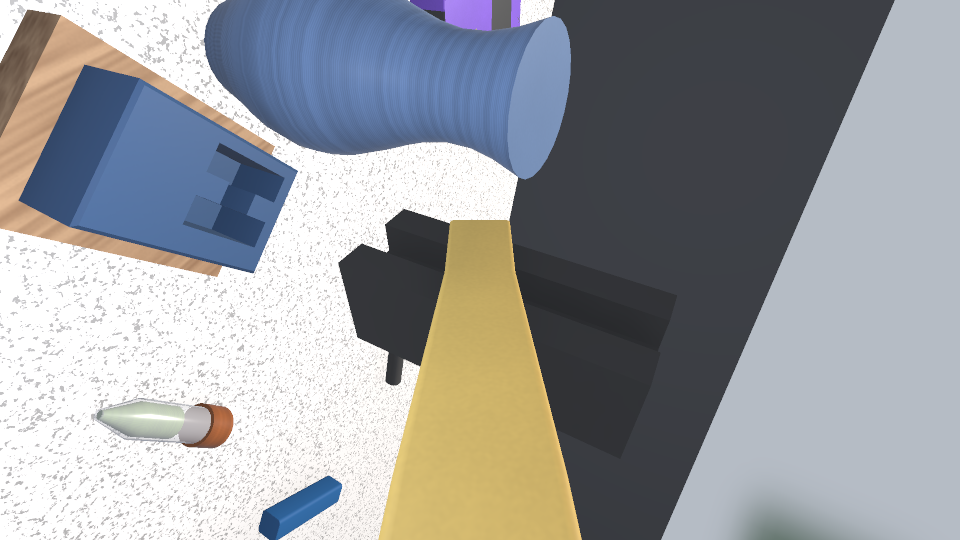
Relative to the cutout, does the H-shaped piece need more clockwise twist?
No.
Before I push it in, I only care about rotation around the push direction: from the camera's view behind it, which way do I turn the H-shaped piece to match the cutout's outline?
Counterclockwise
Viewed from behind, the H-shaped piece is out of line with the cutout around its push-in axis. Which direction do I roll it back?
Counterclockwise
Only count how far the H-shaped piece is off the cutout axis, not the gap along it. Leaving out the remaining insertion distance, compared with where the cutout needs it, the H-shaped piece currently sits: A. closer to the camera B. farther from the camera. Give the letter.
A
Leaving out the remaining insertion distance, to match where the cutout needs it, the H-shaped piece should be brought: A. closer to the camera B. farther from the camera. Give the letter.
B
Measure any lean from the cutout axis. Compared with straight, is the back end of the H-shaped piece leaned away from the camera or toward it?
Away from the camera
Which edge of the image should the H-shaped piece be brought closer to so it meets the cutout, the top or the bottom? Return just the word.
top
